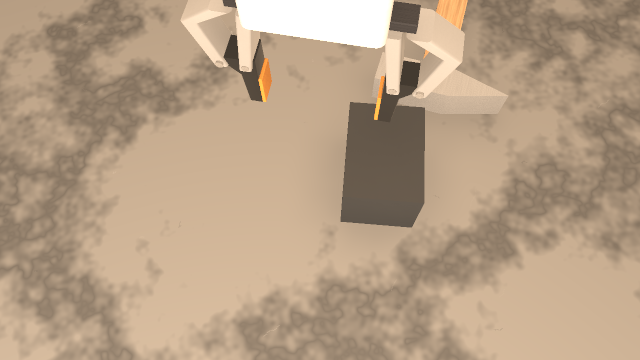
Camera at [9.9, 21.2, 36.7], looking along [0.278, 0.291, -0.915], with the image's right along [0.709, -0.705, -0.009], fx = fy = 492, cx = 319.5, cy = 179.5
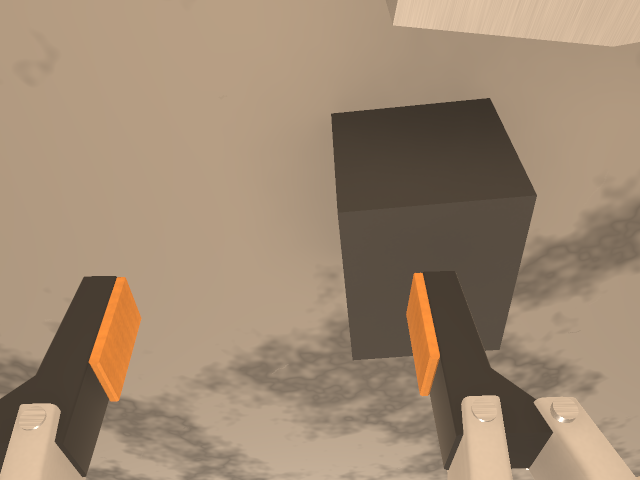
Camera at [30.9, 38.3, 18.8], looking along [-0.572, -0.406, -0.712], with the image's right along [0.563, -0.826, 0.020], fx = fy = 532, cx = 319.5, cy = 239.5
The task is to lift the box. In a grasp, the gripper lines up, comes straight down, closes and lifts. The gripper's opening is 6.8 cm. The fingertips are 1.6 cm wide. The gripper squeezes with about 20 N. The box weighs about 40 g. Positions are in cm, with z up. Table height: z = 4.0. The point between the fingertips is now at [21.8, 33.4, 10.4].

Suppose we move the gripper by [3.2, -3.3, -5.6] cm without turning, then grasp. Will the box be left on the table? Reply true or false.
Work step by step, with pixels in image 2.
Open fingertips: [316, 138] and [532, 136]
Their height above the table: 0.7 cm
Way in: clear.
The fingers overlap it by 4.0 cm from their tips.
Width at the pads: 5.0 cm
Once gripped, the pads press on it head-on.
Weight: about 40 g
Center of mass: [418, 235], 3.0 cm horizontally from the middle of where it's gripped
The pads can hold that.
Answer: false
